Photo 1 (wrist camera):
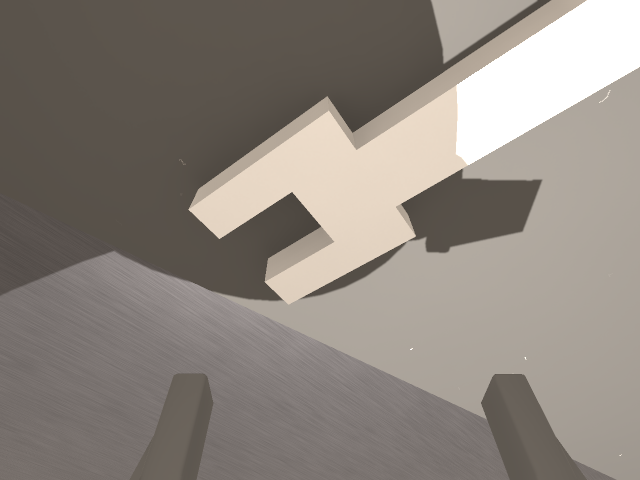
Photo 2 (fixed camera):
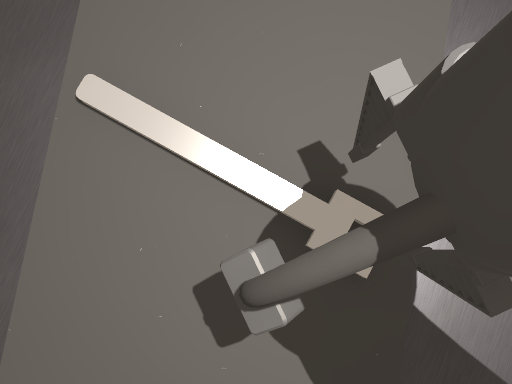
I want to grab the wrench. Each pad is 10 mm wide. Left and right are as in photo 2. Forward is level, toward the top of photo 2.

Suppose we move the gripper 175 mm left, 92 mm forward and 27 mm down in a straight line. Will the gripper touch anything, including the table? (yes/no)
no
